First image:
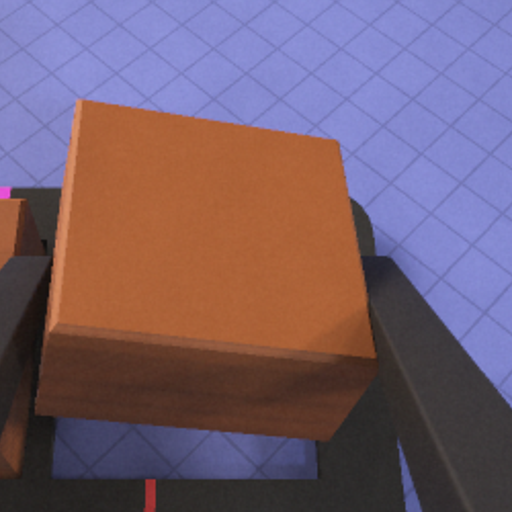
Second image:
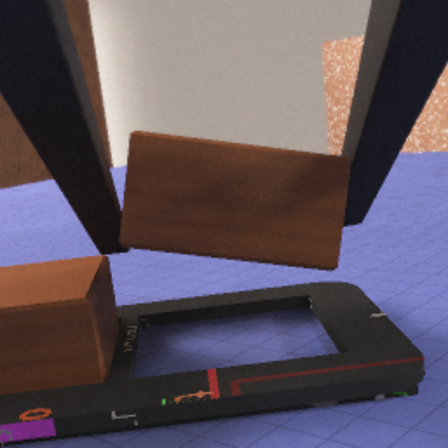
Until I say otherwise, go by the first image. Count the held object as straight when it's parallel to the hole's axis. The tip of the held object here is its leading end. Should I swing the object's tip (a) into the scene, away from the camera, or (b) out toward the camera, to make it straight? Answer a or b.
a
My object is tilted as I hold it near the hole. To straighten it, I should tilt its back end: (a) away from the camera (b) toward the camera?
b
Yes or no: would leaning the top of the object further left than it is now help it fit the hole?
yes
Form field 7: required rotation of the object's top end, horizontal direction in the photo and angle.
Left, 13.9°
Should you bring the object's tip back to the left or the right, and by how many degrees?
The right, 13.9°
